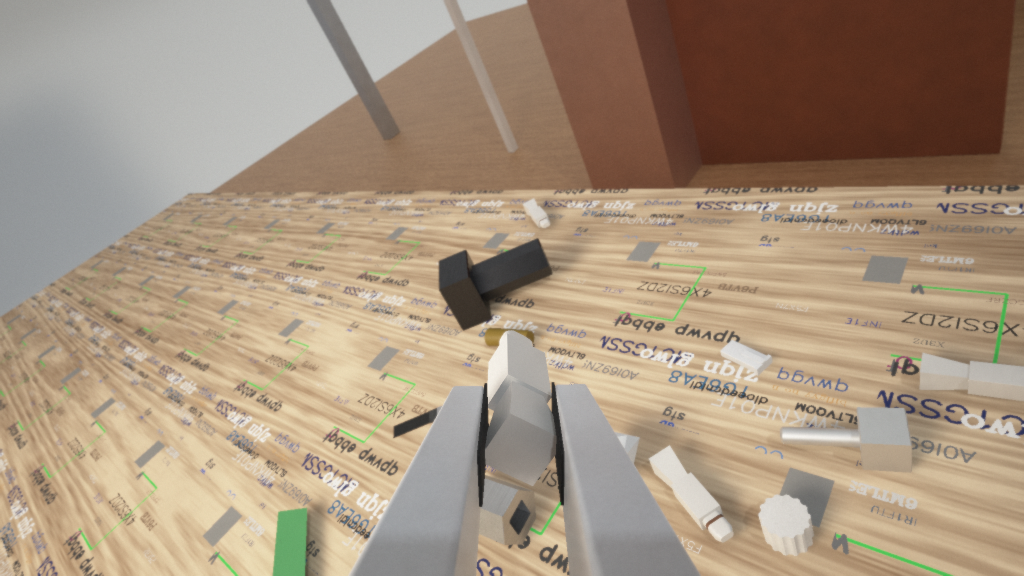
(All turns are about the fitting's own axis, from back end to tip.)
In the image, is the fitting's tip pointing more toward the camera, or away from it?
Away

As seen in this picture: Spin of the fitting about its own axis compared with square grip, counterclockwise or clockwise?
Clockwise
